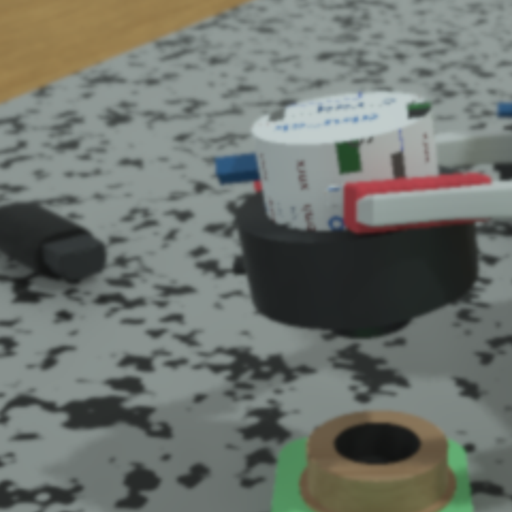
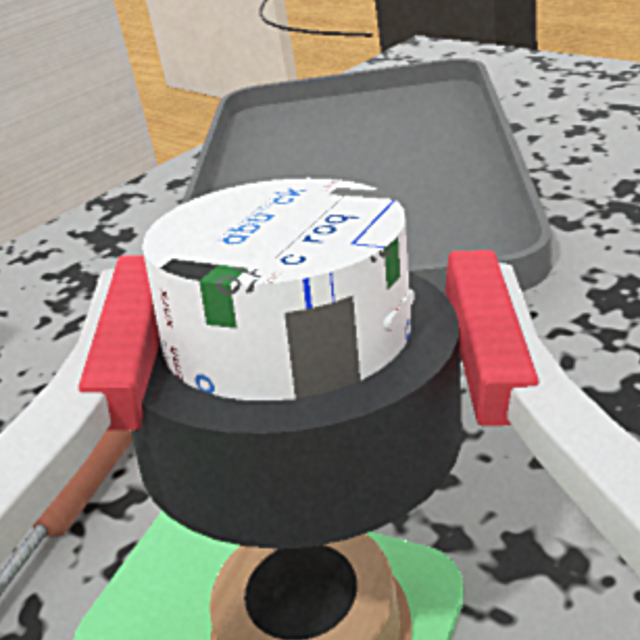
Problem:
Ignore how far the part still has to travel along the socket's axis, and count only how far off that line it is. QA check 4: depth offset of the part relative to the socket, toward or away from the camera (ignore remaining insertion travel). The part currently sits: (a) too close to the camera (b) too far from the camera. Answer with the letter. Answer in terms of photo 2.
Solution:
a

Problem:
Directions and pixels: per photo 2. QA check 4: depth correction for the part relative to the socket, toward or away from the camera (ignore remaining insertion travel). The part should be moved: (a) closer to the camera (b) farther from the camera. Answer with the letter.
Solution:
b

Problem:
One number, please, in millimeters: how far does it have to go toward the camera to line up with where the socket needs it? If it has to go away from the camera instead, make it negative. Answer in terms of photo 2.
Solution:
-2.2 mm

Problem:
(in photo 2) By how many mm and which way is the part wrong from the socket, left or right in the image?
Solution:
4.8 mm right

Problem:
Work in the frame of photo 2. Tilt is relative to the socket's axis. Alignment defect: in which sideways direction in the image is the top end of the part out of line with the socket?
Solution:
Right

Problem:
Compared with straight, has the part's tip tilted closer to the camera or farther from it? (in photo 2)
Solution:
Closer to the camera.

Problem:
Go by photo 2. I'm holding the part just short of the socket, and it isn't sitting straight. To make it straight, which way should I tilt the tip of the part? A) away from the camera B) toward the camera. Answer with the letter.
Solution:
A

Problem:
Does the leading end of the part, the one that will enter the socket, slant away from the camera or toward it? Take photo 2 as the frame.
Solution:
toward
